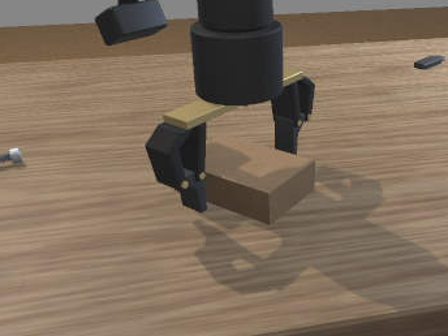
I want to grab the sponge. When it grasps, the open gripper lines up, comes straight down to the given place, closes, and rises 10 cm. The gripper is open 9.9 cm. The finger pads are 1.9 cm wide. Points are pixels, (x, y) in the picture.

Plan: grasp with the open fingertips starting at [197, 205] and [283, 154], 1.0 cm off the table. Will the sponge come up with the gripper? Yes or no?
Yes
